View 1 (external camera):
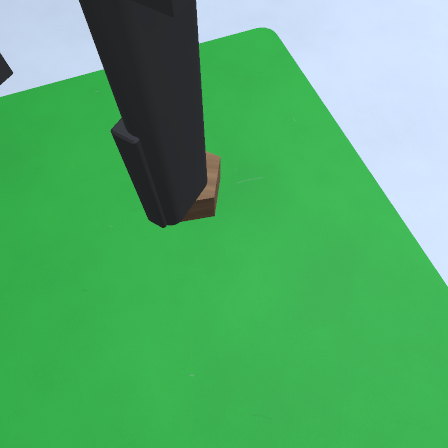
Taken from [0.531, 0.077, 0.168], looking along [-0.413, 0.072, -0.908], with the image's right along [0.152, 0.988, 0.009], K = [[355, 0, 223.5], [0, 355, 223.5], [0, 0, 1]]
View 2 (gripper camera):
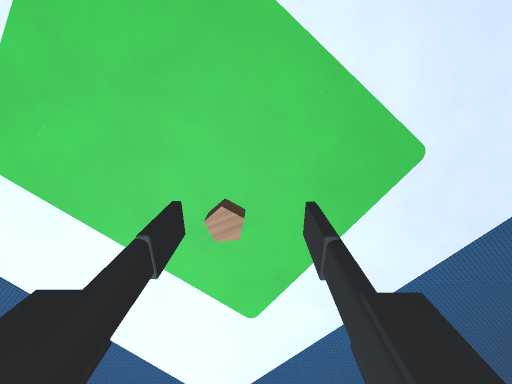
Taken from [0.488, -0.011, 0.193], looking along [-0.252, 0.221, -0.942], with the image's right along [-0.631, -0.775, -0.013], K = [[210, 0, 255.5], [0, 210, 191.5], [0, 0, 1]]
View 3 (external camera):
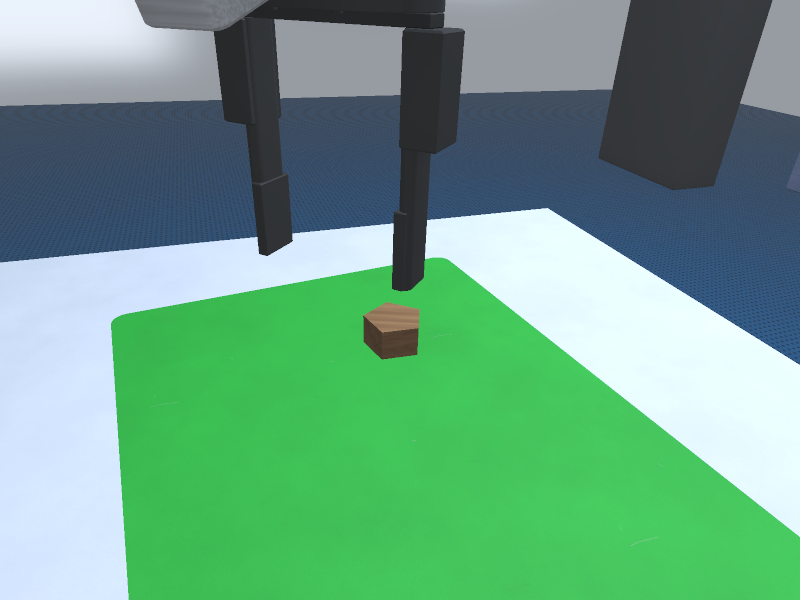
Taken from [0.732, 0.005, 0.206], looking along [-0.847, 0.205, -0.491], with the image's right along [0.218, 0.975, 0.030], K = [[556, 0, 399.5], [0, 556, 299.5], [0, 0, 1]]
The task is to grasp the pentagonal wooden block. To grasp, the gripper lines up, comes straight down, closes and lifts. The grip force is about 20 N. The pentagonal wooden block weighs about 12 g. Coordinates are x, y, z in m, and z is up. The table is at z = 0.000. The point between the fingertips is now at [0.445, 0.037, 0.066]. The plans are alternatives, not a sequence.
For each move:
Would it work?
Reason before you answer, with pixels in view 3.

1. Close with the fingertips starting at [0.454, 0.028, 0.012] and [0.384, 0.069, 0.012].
Open fingertips: [326, 352] and [373, 291]
Their height above the table: 0.012 m
Way in: clear.
The fingers overlap it by 0.008 m from their tips.
They only catch its edge, so the first finger pushes it aside.
Answer: No.

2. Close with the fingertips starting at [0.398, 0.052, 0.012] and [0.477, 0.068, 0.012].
Open fingertips: [352, 302] and [399, 367]
Their height above the table: 0.012 m
Way in: clear.
The fingers overlap it by 0.008 m from their tips.
Width at the pads: 0.032 m
Once gripped, the pads press on it about 20° from head-on.
Weight: about 12 g
Center of mass: [393, 330], 0.011 m horizontally from the middle of where it's gripped
The pads can hold that.
Answer: Yes.

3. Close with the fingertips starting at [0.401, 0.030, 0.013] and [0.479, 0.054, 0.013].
Open fingertips: [321, 307] and [377, 370]
Their height above the table: 0.013 m
Way in: clear.
Between the pads: nothing. They close 0.004 m to the side of it.
Answer: No.
